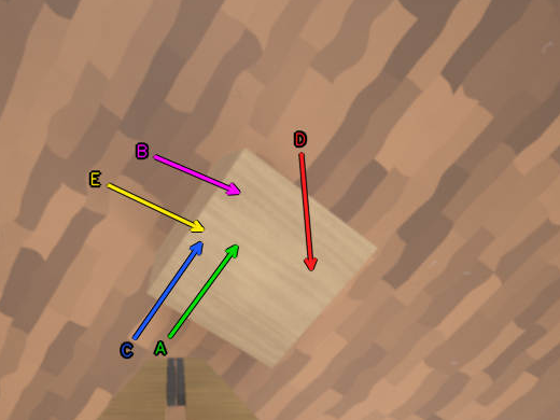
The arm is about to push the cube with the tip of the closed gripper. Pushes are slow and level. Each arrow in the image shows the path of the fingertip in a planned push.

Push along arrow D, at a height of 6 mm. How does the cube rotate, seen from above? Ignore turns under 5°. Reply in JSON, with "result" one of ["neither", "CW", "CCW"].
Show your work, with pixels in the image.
The push goes from (301, 154) to (311, 268).
In the image, it goes mostly down.
The center of mass is at (242, 251). Projected to the push's height, it's at (233, 241).
The push's line passes right of the center of mass.
Pushing down, right of the center of mass, turns it clockwise.
Answer: {"result": "CW"}
